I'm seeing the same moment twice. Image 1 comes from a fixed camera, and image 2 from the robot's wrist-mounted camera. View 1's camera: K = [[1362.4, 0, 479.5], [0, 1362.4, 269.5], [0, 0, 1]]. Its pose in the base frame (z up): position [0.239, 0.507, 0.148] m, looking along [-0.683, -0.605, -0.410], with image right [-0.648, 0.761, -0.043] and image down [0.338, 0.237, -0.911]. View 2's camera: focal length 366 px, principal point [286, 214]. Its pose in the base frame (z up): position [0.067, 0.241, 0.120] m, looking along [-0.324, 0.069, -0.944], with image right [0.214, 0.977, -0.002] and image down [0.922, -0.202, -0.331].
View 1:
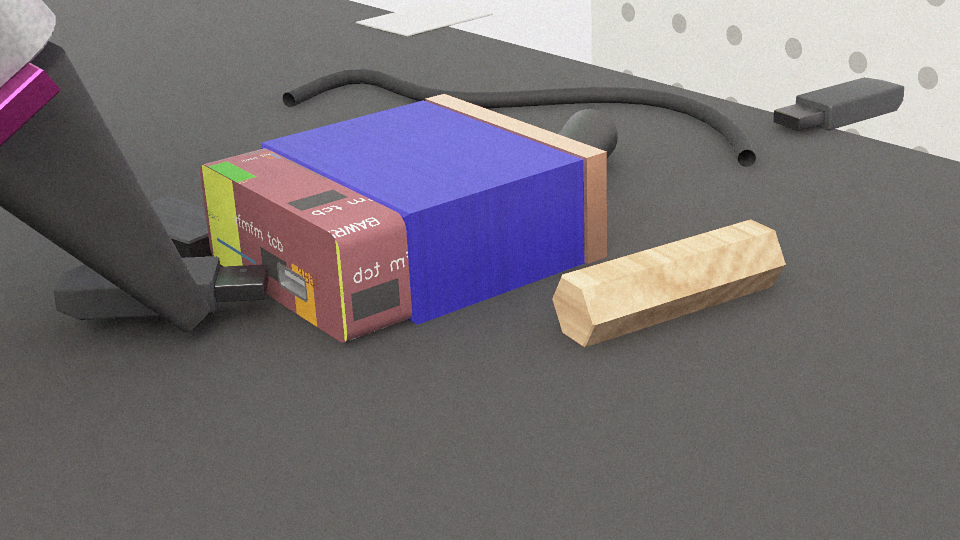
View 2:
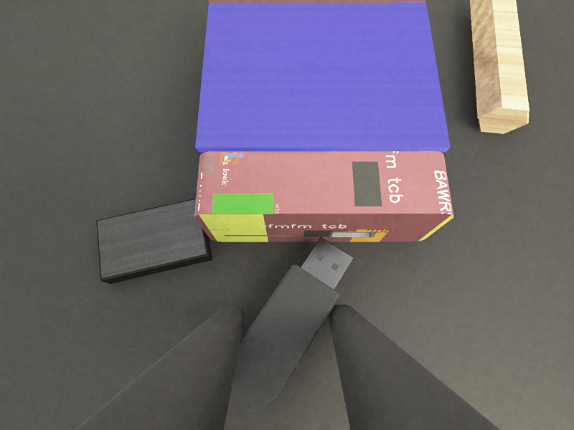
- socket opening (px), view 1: [292, 282]
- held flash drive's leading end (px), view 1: [266, 281]
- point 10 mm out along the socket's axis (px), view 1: [256, 293]
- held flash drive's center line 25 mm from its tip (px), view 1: [164, 286]
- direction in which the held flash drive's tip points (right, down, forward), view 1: [1.00, -0.05, 0.05]
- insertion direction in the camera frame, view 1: [0.80, -0.28, 0.54]
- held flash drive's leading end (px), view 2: [336, 248]
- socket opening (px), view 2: [352, 234]
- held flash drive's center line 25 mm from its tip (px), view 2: [292, 317]
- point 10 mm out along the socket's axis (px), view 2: [354, 266]
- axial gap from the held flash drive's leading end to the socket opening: 4.5 mm
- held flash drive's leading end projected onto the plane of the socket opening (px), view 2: [335, 234]
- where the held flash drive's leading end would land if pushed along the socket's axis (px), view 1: [281, 276]

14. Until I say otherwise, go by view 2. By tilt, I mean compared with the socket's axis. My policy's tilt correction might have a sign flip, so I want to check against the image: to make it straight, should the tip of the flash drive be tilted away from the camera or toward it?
The tip should be tilted toward the camera.

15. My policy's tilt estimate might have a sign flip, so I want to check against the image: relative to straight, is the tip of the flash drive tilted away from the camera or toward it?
The tip is tilted away from the camera.

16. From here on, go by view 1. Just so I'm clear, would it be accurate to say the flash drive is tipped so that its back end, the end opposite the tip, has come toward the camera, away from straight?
No

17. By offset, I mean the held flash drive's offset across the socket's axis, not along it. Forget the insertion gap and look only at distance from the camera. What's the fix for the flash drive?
Move it toward the camera.

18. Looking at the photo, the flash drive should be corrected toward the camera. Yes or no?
Yes

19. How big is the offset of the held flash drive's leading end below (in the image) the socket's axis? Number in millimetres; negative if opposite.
-2.1
